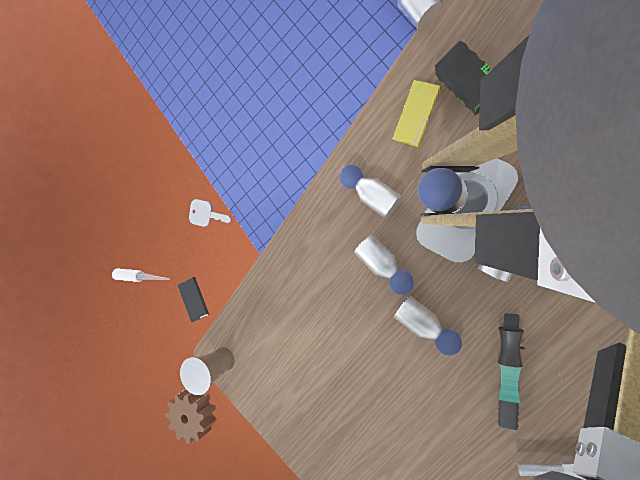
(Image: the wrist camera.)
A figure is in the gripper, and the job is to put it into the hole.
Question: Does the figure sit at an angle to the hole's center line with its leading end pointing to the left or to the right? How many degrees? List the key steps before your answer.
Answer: Leading end at [447, 195]
50 mm back along its center line: [437, 188]
If it were straight, that would be at [444, 187]
The difference has a component of 6.8 px to the left
At about 2.45 px/mm, that's 6.8 / 2.45 = 2.8 mm
Its back end leans asin(2.8 / 50) = 3° that way, so its leading end points to the right
So: 3 deg right

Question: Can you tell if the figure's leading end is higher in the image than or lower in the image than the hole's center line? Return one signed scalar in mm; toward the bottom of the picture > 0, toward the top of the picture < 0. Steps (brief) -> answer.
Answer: Leading end at [447, 195], hole at [467, 199]
Gap along the axis ≈ 10.4 mm
Pushed straight in, it lands at [447, 196]
Its miss has a component of 2.8 px toward the top of the picture
Scale that way ≈ 1.72 px/mm
Offset = 2.8 / 1.72 = 1.6 mm
So: -1.6
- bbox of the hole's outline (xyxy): [447, 180, 488, 217]
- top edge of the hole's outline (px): [467, 180]
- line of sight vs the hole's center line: 4 deg
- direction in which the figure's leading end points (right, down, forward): [0.41, -0.05, 0.91]
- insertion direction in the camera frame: [0.36, -0.05, 0.93]
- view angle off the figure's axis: 6 deg
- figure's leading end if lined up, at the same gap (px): [468, 197]
